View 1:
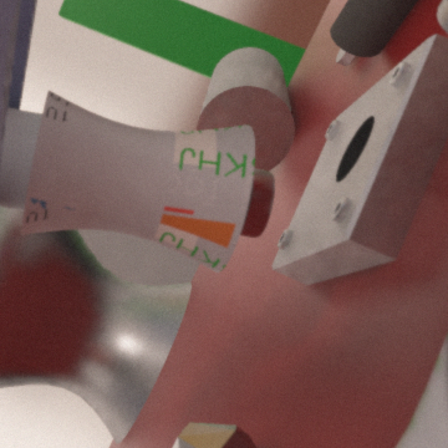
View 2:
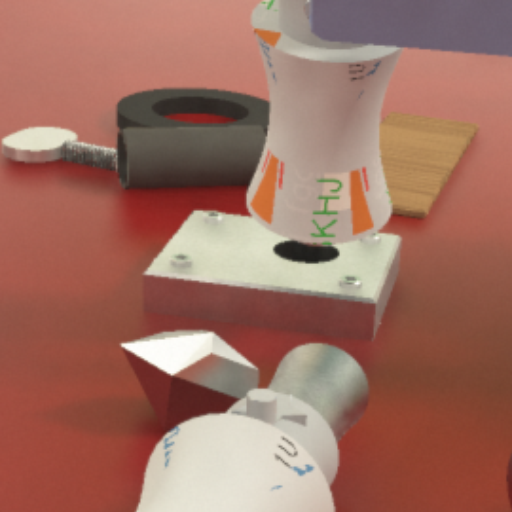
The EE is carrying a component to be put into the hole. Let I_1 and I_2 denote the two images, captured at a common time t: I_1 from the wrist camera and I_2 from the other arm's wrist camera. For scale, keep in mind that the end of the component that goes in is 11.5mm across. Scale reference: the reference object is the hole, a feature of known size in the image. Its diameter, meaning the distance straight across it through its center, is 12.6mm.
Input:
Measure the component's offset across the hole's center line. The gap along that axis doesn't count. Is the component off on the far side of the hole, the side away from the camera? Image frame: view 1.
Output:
No
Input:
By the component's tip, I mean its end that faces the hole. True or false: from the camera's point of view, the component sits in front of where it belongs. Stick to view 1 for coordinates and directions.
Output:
True
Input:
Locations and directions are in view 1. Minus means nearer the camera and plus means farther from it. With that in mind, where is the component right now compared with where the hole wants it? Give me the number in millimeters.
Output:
-9.8 mm
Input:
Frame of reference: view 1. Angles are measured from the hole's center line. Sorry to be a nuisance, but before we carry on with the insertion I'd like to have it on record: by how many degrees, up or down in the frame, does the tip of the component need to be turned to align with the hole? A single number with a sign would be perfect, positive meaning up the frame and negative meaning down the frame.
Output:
-13°
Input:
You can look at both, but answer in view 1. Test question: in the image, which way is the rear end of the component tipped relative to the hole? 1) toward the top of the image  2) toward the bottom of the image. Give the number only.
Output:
2
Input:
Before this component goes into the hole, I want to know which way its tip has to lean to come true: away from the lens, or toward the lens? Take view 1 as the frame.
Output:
Toward the lens
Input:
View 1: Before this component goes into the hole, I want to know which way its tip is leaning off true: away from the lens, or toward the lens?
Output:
Away from the lens
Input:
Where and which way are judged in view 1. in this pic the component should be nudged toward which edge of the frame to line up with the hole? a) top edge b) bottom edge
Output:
a
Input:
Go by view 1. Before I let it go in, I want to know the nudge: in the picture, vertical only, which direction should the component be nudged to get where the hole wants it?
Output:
Up
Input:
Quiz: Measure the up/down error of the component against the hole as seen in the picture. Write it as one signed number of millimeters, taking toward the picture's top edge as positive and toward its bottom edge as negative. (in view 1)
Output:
-14.4 mm
